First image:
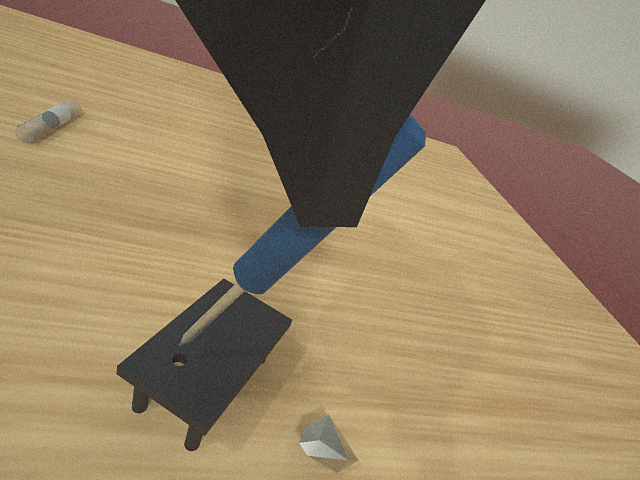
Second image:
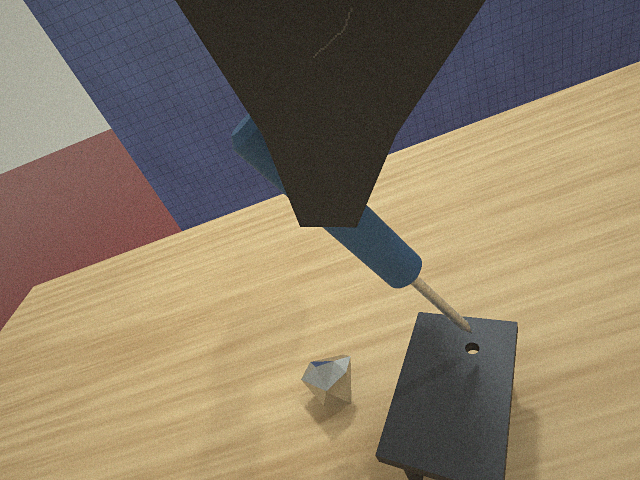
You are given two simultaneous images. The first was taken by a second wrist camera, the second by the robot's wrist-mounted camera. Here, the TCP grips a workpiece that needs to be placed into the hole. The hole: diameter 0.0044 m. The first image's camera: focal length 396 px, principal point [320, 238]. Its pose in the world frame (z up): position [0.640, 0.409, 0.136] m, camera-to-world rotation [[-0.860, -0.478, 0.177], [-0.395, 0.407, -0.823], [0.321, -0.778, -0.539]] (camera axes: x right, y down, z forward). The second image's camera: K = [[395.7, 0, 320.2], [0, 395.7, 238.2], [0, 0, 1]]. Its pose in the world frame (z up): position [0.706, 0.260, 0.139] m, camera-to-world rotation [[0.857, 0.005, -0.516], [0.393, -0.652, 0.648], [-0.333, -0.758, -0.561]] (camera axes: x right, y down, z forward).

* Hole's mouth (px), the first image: [179, 360]
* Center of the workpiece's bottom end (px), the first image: [179, 345]
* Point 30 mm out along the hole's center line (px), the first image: [193, 293]
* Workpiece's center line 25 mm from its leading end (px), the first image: [227, 299]
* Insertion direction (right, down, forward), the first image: [-0.32, 0.78, 0.54]
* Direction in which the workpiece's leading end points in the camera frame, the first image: [-0.67, 0.62, 0.41]
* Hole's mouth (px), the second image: [472, 348]
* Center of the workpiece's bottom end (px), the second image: [471, 332]
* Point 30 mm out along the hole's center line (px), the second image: [459, 283]
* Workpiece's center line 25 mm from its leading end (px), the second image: [426, 291]
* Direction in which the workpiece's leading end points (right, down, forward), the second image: [0.68, 0.58, 0.45]
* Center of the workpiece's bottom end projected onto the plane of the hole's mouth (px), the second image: [474, 346]
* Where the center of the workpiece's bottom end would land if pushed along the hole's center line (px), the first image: [176, 360]

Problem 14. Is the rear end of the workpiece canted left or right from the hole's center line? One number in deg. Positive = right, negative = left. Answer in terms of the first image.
24

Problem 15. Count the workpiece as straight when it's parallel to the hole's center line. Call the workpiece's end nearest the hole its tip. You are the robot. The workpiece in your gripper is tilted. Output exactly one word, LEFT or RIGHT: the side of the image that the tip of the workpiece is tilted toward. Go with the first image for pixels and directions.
LEFT

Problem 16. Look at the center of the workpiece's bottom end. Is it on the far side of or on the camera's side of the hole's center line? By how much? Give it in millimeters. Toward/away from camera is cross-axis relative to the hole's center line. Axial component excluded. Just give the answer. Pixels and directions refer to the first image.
0.2 mm to the camera's side

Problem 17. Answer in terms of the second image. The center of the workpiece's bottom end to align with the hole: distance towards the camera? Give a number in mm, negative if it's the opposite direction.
0.4

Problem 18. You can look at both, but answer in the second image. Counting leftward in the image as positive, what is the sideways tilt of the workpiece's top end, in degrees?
23°

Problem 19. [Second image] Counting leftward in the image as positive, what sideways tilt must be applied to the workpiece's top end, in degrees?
-23°
